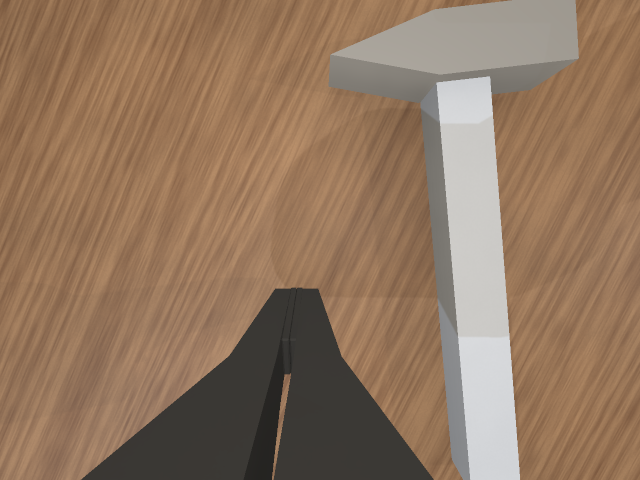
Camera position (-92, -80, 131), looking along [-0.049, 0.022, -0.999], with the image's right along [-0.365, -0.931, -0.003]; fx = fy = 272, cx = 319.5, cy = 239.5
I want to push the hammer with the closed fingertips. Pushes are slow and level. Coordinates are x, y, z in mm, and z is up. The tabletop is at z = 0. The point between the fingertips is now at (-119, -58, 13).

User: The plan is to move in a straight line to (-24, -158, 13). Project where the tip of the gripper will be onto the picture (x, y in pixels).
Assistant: (435, 5)

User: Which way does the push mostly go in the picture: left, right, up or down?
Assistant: up

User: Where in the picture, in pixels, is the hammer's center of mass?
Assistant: (462, 85)

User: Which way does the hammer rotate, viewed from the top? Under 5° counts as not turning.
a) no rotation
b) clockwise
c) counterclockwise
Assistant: b

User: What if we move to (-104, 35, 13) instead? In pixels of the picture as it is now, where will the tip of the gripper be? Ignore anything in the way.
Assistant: (89, 345)
